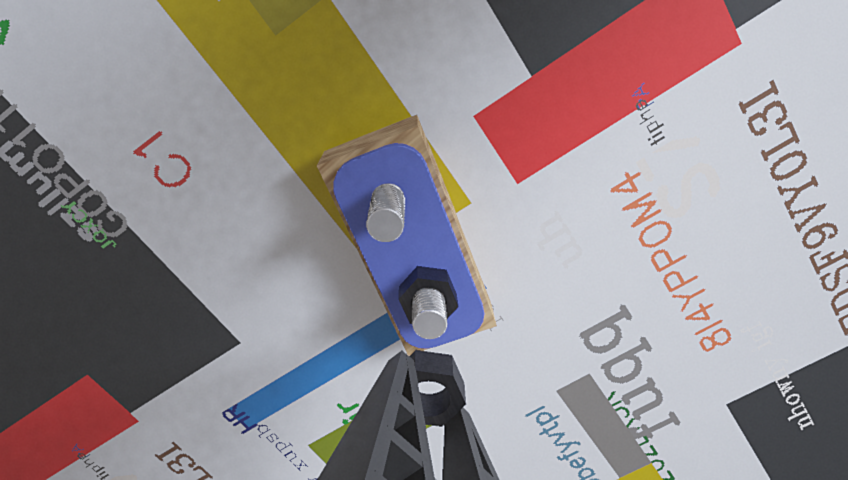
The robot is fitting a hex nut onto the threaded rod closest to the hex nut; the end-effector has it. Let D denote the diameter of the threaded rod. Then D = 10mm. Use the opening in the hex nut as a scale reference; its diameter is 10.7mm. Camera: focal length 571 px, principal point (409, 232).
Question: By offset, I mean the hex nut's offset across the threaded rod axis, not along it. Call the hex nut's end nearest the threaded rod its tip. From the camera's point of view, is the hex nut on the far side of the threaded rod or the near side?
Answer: The far side
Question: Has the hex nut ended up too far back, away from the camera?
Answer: Yes
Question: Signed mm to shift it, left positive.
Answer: -1.1 mm
